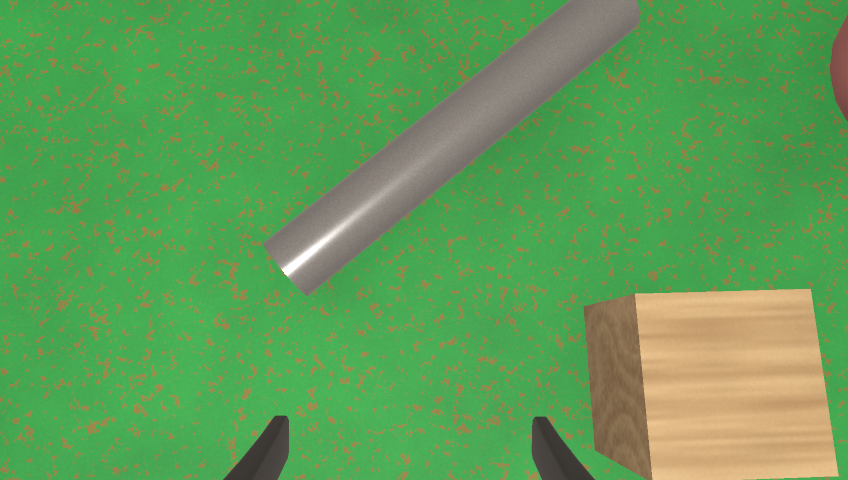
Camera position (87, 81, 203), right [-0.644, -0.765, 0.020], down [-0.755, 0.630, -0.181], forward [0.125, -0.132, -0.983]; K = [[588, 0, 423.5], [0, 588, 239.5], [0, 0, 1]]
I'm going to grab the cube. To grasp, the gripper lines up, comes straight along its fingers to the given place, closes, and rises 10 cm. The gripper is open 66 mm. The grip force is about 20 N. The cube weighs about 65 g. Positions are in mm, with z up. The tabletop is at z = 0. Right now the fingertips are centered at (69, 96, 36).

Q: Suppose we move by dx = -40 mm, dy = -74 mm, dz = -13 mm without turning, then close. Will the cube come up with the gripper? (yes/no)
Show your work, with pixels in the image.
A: Open fingertips: (575, 370) and (793, 371)
Their height above the table: 24 mm
Way in: clear.
The fingers overlap it by 26 mm from their tips.
Width at the pads: 47 mm
Once gripped, the pads press on it head-on.
Weight: about 65 g
Center of mass: (691, 378)
The pads can hold that.
Answer: yes
